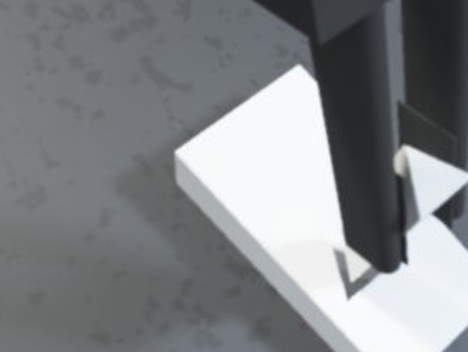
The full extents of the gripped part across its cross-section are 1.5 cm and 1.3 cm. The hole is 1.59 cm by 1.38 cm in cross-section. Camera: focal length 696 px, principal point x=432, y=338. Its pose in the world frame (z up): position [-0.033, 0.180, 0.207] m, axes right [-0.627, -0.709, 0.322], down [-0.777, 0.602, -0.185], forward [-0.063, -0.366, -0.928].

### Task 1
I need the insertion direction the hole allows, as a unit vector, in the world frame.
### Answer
[0.00, 0.00, -1.00]
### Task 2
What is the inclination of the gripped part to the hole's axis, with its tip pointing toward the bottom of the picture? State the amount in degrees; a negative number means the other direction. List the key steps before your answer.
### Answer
Tip at x=360, y=253
50 mm back along its center line: x=414, y=198
If it were straight, that would be at x=414, y=183
The difference has a component of 15.3 px toward the bottom of the picture
At about 4.48 px/mm, that's 15.3 / 4.48 = 3.4 mm
Its back end leans asin(3.4 / 50) = 4° that way, so its tip points toward the top of the picture
Final answer: -4
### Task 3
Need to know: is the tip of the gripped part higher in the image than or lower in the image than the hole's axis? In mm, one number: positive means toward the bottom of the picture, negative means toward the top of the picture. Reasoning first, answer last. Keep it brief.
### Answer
Tip at x=360, y=253, hole at x=356, y=272
Gap along the axis ≈ 4.8 mm
Pushed straight in, it lands at x=356, y=259
Its miss has a component of 13.5 px toward the top of the picture
Scale that way ≈ 3.4 px/mm
Offset = 13.5 / 3.4 = 4.0 mm
Final answer: -4.0
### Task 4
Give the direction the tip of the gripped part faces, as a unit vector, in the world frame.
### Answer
[0.05, -0.04, -1.00]
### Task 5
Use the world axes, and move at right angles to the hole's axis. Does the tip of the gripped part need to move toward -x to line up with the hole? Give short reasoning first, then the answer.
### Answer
Move to the right ≈ 0.0 mm, along [-0.66, -0.75, 0.00]
Move toward the bottom of the picture ≈ 4.0 mm, along [-0.75, 0.66, 0.00]
x: 0.0 × -0.66 + 4.0 × -0.75 = -3.0 mm
Final answer: yes
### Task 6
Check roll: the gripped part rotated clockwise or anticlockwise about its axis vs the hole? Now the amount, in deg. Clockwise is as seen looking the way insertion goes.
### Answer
clockwise, 2°
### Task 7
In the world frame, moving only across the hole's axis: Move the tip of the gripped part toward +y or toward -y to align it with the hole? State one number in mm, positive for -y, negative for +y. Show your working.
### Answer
Move to the right ≈ 0.0 mm, along [-0.66, -0.75, 0.00]
Move toward the bottom of the picture ≈ 4.0 mm, along [-0.75, 0.66, 0.00]
y: 0.0 × -0.75 + 4.0 × 0.66 = 2.6 mm
Final answer: -2.6
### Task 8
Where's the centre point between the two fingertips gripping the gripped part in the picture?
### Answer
x=405, y=228
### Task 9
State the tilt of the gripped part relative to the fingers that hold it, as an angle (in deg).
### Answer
29°
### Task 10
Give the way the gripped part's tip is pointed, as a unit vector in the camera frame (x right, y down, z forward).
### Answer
[-0.32, 0.12, 0.94]
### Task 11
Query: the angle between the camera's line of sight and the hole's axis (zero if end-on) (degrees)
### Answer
21°
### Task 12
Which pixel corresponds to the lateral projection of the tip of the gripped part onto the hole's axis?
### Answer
x=360, y=267
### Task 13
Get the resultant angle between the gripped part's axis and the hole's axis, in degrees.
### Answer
4°
